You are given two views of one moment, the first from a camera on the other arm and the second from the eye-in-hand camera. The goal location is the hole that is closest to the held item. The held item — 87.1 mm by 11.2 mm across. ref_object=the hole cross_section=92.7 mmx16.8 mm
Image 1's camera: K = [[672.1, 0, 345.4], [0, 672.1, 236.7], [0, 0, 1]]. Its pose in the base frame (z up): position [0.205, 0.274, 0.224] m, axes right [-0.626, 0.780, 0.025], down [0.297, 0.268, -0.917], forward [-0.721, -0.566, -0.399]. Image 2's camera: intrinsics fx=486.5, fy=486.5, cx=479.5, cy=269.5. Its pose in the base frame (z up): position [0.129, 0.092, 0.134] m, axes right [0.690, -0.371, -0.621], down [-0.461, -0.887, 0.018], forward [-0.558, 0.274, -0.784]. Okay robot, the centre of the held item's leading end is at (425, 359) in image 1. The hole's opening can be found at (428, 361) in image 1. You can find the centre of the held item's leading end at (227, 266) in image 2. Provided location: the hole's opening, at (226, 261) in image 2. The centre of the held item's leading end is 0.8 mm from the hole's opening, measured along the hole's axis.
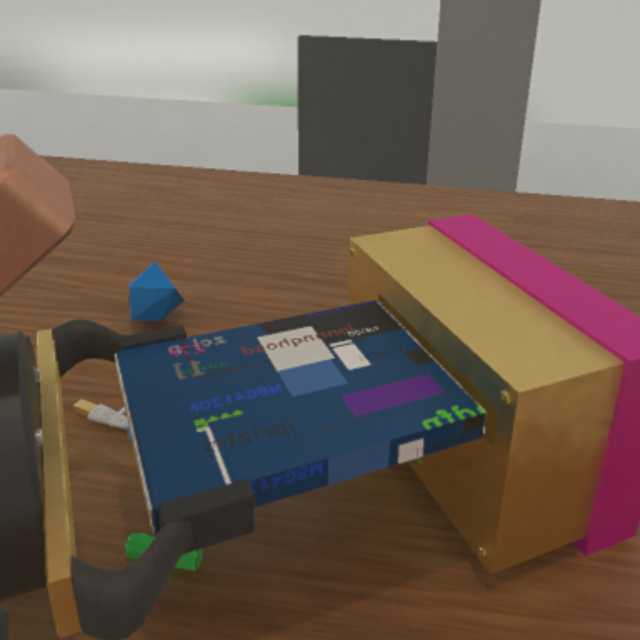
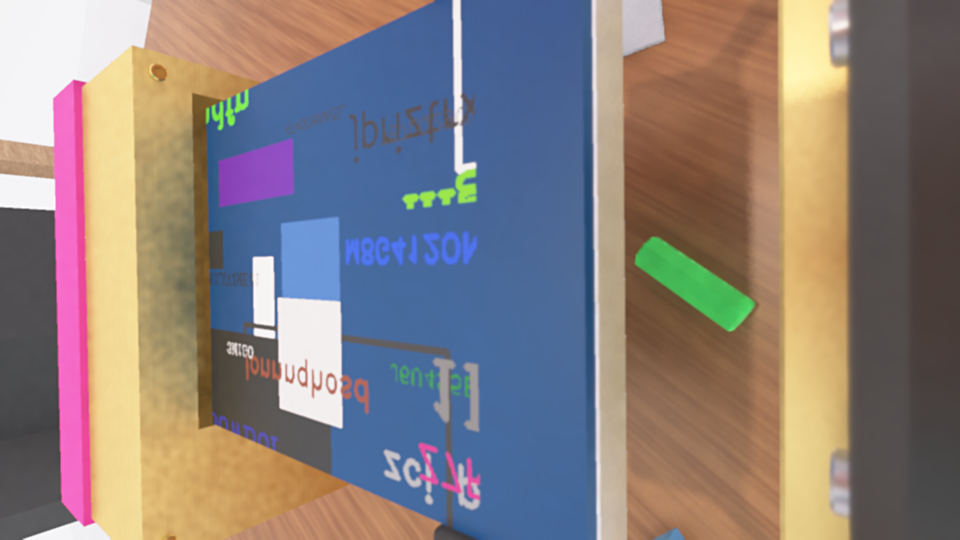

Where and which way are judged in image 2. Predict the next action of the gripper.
It's lined up and straight, so push it straight in.
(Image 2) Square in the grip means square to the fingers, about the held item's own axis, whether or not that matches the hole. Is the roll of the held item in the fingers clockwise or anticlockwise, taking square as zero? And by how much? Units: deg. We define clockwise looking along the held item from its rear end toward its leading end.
0°
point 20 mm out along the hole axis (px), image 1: (384, 371)
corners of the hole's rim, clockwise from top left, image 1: (378, 292), (498, 411), (493, 450), (377, 324)
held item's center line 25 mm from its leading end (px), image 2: (273, 266)
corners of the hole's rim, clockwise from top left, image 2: (191, 92), (252, 107), (257, 414), (198, 429)
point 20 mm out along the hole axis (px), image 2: (261, 260)
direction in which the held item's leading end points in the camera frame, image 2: [-0.79, 0.00, 0.62]
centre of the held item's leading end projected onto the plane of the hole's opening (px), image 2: (226, 266)
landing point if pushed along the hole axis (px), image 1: (426, 359)
